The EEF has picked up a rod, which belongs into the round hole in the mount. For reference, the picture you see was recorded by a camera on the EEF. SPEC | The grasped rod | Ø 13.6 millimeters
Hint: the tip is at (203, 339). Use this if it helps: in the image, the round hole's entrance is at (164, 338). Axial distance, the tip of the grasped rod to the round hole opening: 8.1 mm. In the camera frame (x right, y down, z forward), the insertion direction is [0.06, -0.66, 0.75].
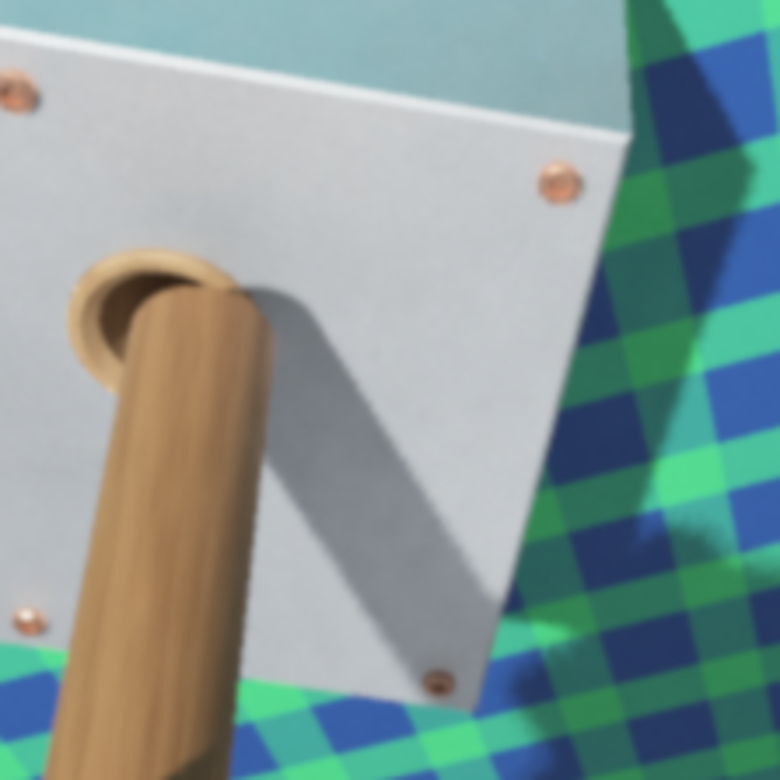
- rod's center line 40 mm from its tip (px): (149, 702)
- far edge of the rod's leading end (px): (187, 387)
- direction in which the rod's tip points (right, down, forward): [0.00, -0.75, 0.66]
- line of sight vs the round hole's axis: 39.3 degrees
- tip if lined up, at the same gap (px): (148, 389)
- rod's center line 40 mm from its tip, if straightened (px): (110, 662)
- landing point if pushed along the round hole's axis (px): (218, 290)
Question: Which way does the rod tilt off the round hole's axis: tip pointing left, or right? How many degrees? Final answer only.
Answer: left, 5.4 degrees
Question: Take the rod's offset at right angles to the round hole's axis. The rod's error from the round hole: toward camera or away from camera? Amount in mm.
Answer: Toward camera, 7.9 mm.
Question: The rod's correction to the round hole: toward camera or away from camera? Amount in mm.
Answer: Away from camera, 7.9 mm.
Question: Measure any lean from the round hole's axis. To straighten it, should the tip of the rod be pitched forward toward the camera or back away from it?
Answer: The tip should be pitched back away from the camera.
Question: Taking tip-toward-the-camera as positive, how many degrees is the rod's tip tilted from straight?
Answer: 5.6 degrees
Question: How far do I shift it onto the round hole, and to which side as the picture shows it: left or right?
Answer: 3.6 mm to the left
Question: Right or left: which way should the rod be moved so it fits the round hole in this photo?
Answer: left
